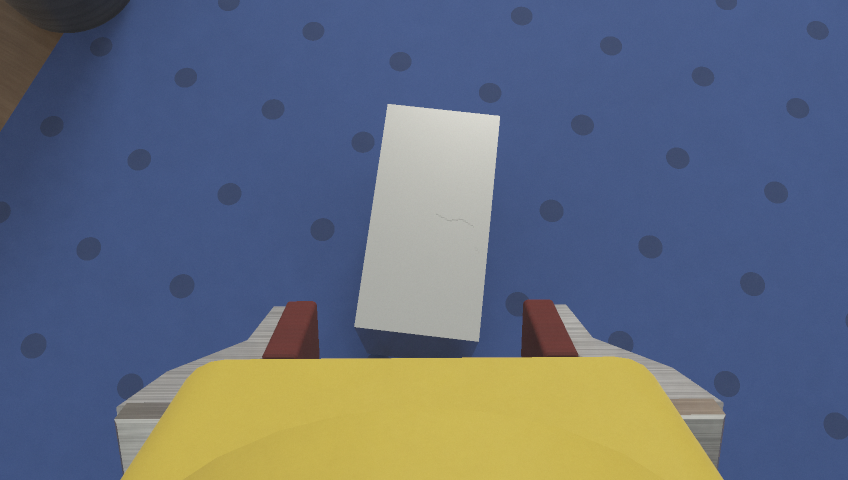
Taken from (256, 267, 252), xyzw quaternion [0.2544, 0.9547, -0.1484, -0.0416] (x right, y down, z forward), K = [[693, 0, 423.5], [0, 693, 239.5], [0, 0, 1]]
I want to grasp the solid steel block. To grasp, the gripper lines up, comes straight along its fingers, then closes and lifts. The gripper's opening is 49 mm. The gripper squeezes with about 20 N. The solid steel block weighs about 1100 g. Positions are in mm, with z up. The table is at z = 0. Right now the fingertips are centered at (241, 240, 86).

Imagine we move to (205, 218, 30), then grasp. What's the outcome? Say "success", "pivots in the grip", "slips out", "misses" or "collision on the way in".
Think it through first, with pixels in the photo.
Open fingertips: (408, 250) and (554, 249)
Their height above the table: 30 mm
Way in: a finger hits the solid steel block at (386, 306).
Answer: collision on the way in

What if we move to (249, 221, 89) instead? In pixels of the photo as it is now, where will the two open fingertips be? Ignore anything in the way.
(248, 274) and (450, 272)

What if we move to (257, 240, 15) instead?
(304, 392) and (451, 391)
